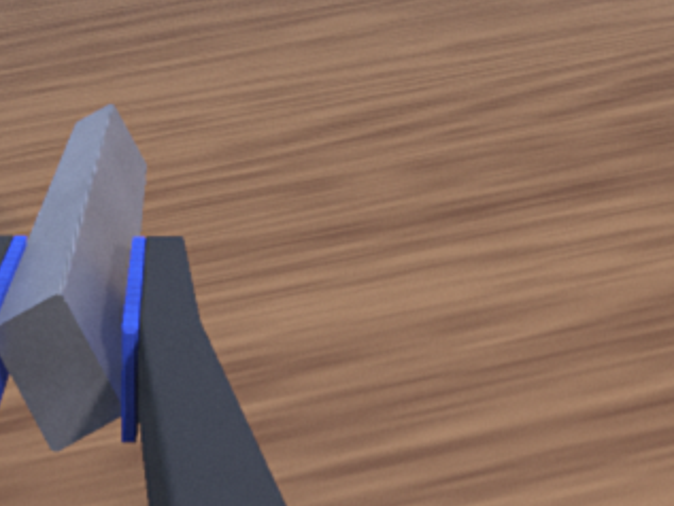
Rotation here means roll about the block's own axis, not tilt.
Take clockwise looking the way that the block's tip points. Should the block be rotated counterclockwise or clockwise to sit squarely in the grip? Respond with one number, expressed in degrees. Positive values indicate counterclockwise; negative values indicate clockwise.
-29
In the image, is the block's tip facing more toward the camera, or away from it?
away
